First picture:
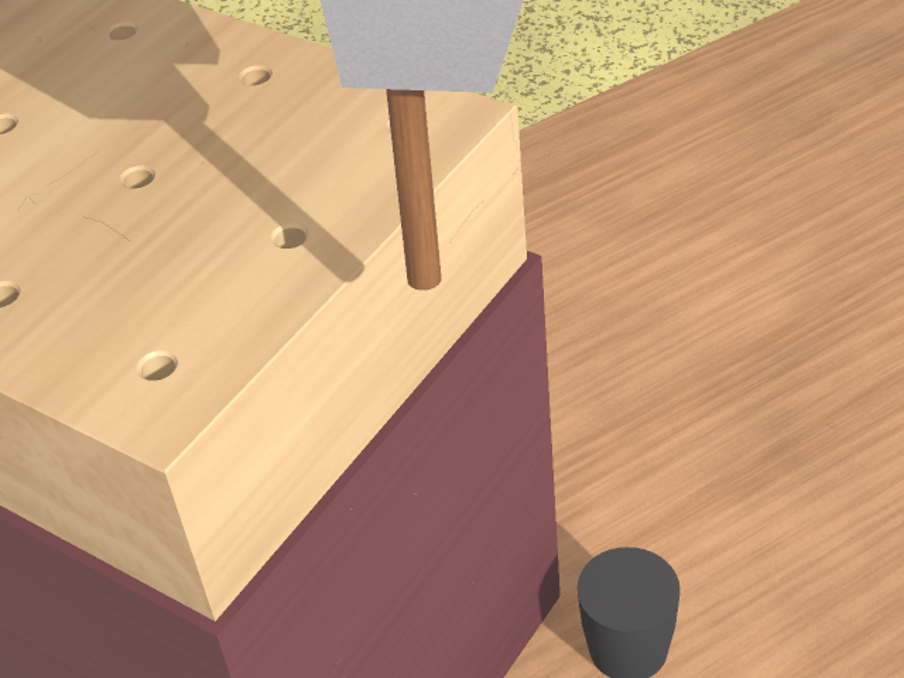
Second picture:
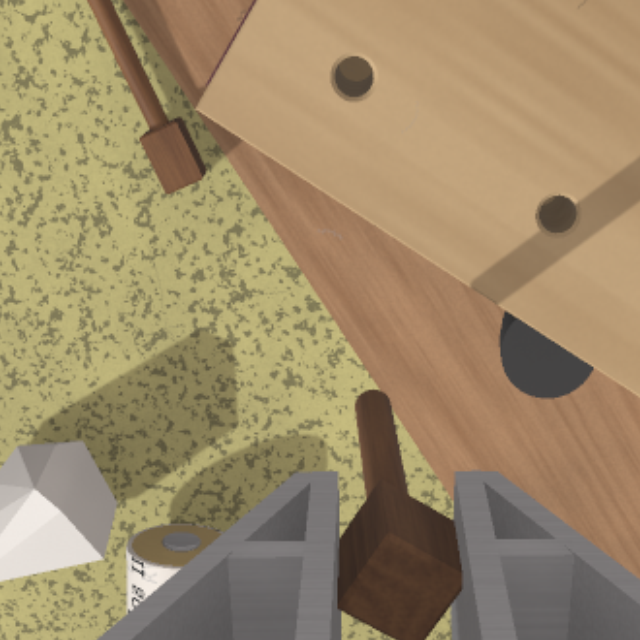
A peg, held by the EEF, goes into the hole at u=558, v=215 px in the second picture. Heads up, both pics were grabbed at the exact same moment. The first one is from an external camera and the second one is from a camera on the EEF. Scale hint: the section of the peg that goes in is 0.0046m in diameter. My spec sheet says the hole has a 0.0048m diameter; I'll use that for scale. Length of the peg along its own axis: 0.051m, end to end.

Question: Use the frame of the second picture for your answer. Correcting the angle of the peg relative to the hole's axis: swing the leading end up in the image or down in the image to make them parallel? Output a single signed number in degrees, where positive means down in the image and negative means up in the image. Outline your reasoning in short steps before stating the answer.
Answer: Leading end at [373, 406]
50 mm back along its center line: [402, 589]
If it were straight, that would be at [371, 582]
The difference has a component of 7.9 px down in the image
At about 9.8 px/mm, that's 7.9 / 9.8 = 0.8 mm
Its rear end leans asin(0.8 / 50) = 1° that way, so its leading end points up in the image
Final answer: 1

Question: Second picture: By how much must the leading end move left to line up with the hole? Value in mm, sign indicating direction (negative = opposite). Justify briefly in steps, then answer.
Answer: Leading end at [373, 406], hole at [558, 215]
Gap along the axis ≈ 11.1 mm
Pushed straight in, it lands at [373, 379]
Its miss has a component of 181.5 px left
Scale that way ≈ 7.72 px/mm
Offset = 181.5 / 7.72 = 23.5 mm
Final answer: -23.5

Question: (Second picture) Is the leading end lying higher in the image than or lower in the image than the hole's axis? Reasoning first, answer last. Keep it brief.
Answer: Leading end at [373, 406], hole at [558, 215]
Gap along the axis ≈ 11.1 mm
Pushed straight in, it lands at [373, 379]
Its miss has a component of 163.9 px down in the image
Scale that way ≈ 7.6 px/mm
Offset = 163.9 / 7.6 = 21.6 mm
Final answer: lower
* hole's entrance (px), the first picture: [289, 235]
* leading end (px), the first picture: [424, 279]
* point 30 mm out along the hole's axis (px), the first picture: [254, 69]
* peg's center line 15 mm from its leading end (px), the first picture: [415, 187]
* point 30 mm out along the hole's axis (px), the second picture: [593, 269]
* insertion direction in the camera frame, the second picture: [-0.01, -0.41, 0.91]
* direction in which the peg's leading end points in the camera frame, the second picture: [-0.07, -0.42, 0.91]
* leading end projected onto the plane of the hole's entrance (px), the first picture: [432, 338]
